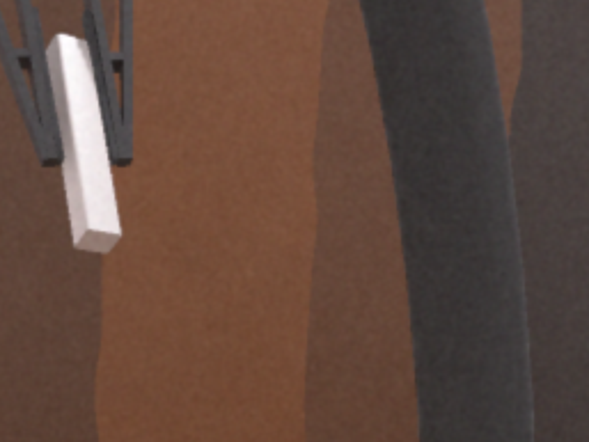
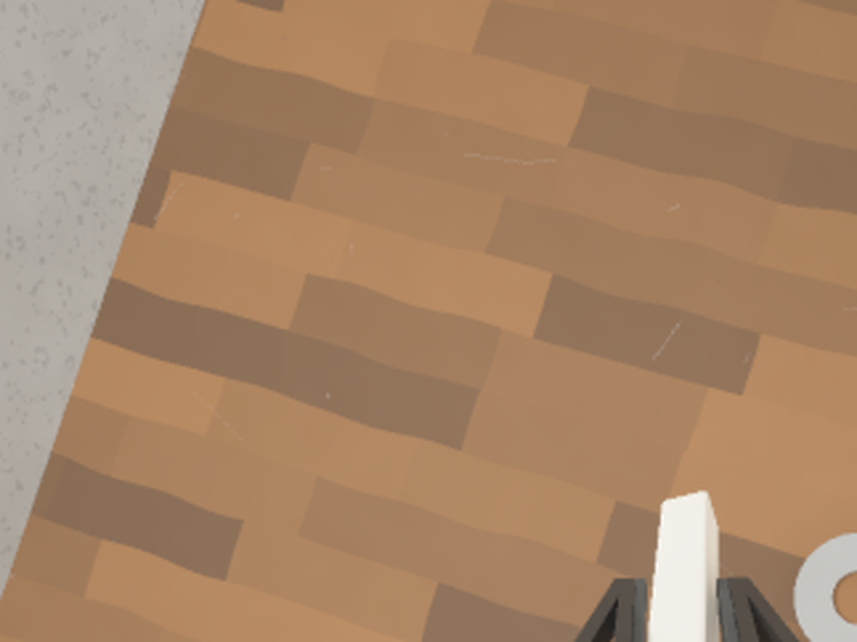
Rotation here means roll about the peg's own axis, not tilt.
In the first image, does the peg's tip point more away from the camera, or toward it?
Toward

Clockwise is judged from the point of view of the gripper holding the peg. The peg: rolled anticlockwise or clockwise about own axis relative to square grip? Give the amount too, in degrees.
Anticlockwise, 16°

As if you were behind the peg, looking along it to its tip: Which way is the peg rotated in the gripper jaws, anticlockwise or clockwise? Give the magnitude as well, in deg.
Anticlockwise, 16°

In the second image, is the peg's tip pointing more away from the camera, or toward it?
Away

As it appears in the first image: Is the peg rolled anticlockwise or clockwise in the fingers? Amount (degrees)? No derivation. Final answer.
Clockwise, 16°
